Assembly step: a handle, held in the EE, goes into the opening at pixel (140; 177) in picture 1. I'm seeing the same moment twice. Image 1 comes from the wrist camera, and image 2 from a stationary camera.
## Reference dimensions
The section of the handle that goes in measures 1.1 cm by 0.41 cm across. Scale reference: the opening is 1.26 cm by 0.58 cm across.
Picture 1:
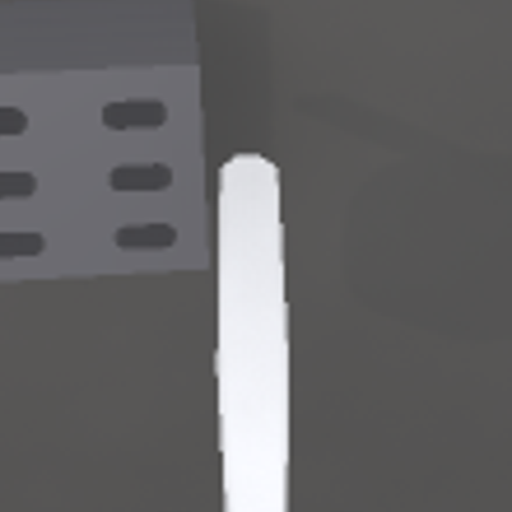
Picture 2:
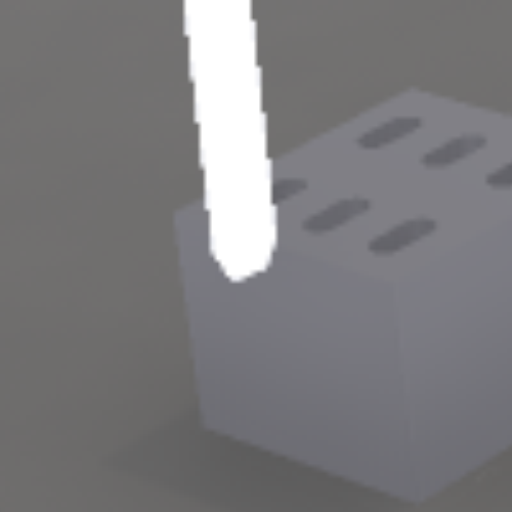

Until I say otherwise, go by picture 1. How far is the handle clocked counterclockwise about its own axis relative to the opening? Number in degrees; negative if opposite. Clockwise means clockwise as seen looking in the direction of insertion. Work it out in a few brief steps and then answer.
Across its leading end, its midline runs from (231,162) to (265,162)
Matched to the opening, that would run from (231,162) to (265,161)
So it's rolled about 1° clockwise
So: -1
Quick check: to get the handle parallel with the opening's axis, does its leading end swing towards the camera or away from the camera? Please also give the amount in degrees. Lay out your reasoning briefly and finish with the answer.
If it were straight, the handle would be seen about 29° from end-on
It's seen about 31° from end-on
Its rear end leans 31 - 29 = 2° away from the camera, so its leading end points towards the camera
So: away, 2°
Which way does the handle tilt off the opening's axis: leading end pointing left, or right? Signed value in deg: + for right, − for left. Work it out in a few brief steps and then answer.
Leading end at (248,162)
50 mm back along its center line: (252,325)
If it were straight, that would be at (273,310)
The difference has a component of 22.1 px left
At about 6.23 px/mm, that's 22.1 / 6.23 = 3.5 mm
Its rear end leans asin(3.5 / 50) = 4° that way, so its leading end points right
So: 4
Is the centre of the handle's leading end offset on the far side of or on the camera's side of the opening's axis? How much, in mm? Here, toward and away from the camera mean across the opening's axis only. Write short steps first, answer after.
Picture 1: leading end at (248,162), opening at (140,177)
Picture 2: leading end at (248,271), opening at (336,215)
Let g be the gap along the axis, d the offset away from picture 1's camera, and s the offset to the right in picture 1
s ≈ 21.2 mm
In picture 1 it looks -3.1 mm out along the axis: 0.48 g + 0.87 d - 0.08 s = -3.1
In picture 2 it looks -6.6 mm out along the axis: 0.9 g + 0.3 d - 0.3 s = -6.6
Solving: g = 0.3 mm, d = -1.8 mm
So: camera's side, 1.8 mm
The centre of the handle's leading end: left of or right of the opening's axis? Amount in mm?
right, 21.2 mm
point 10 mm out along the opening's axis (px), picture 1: (140,203)
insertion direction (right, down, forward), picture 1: [-0.09, -0.57, 0.82]
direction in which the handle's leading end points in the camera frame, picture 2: [0.06, 0.93, 0.36]
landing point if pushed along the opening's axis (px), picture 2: (248,273)
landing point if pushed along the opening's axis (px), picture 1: (248,161)
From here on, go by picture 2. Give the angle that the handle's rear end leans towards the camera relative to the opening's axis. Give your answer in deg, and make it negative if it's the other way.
-5
